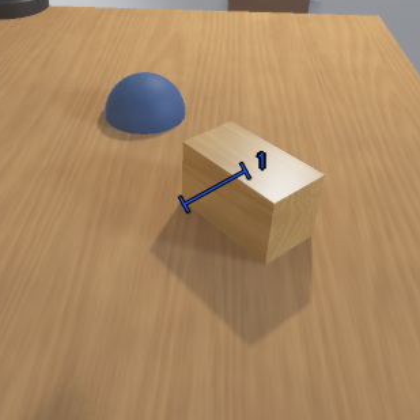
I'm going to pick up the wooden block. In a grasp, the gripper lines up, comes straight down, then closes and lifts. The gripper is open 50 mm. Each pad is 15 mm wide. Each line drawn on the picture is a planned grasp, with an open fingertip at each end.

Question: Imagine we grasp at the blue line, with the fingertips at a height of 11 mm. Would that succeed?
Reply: Yes.
